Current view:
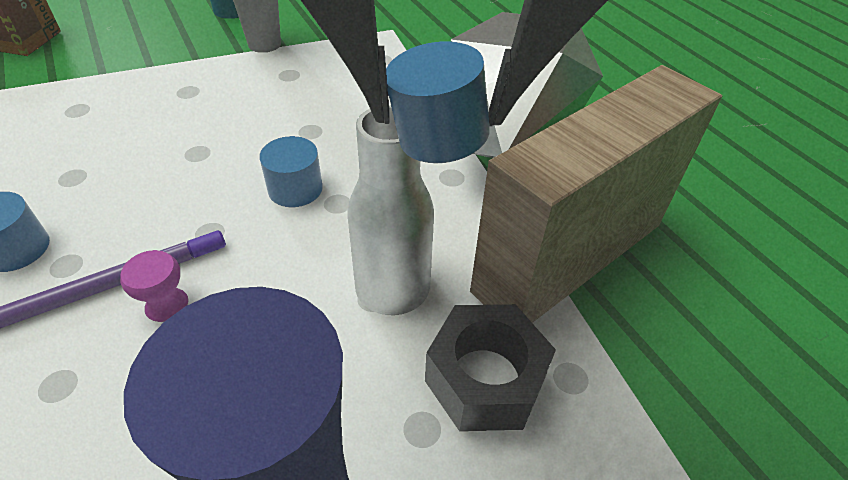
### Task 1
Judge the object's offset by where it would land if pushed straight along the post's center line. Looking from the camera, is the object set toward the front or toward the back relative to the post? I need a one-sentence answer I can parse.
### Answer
It is set toward the front.

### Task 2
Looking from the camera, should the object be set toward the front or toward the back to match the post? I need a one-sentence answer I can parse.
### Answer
It should be set toward the back.

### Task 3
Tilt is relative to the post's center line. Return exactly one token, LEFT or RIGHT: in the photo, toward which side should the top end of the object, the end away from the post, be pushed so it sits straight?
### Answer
RIGHT

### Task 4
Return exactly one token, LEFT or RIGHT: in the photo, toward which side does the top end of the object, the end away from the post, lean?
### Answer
LEFT

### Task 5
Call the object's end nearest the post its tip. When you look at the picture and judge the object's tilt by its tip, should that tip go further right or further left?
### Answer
The tip should go further left.

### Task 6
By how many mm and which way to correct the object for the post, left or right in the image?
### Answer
16.6 mm left

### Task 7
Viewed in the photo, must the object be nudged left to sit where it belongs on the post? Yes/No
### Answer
Yes

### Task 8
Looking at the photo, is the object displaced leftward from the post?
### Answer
No
